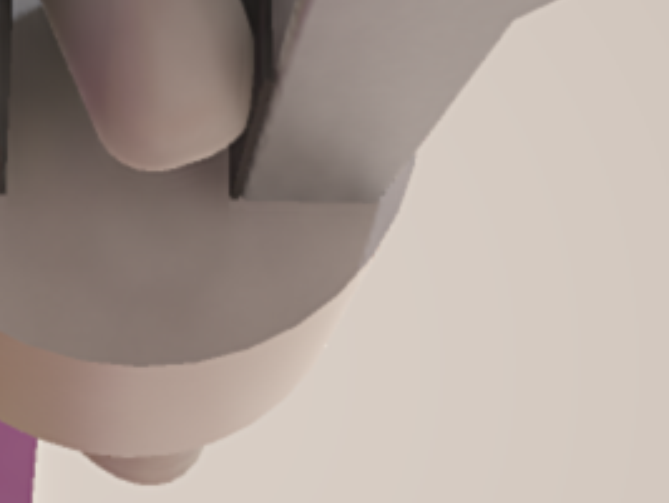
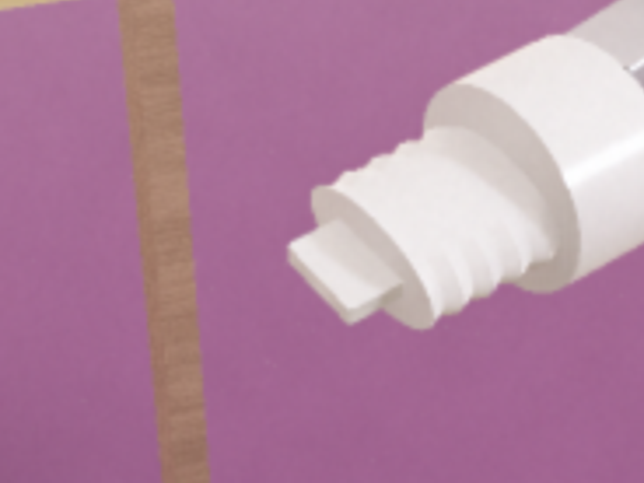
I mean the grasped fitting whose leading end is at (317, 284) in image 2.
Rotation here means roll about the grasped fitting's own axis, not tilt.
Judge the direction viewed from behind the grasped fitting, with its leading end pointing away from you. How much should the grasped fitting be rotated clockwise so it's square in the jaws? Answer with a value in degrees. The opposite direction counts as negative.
22
